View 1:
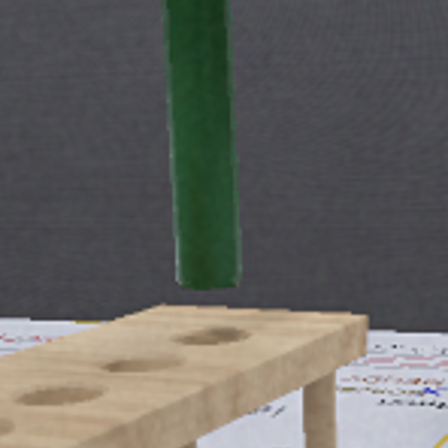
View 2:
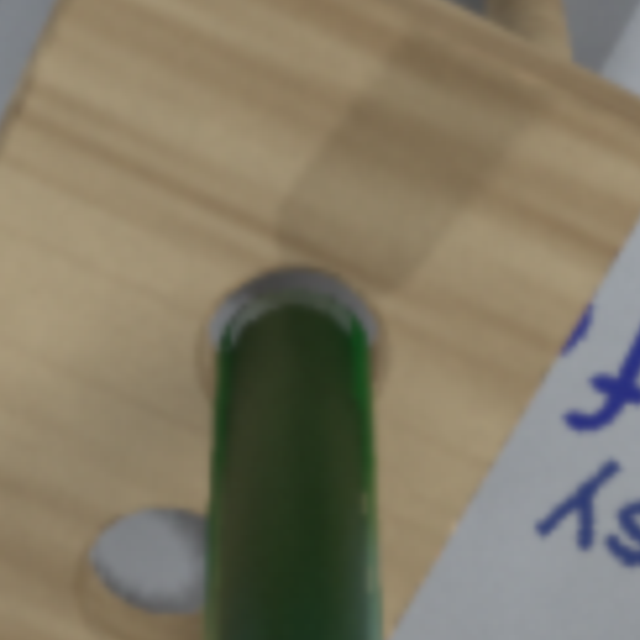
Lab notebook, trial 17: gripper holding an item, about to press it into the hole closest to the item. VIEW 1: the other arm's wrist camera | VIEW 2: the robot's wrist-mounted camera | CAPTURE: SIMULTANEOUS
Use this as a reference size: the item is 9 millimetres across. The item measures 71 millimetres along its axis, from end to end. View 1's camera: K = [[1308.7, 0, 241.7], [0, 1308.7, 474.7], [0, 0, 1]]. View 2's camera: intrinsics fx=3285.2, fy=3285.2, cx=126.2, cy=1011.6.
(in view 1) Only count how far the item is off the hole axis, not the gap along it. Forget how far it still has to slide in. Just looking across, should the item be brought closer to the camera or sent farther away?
closer
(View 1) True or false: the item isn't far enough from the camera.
False
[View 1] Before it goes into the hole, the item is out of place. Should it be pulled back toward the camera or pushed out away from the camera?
Pulled back
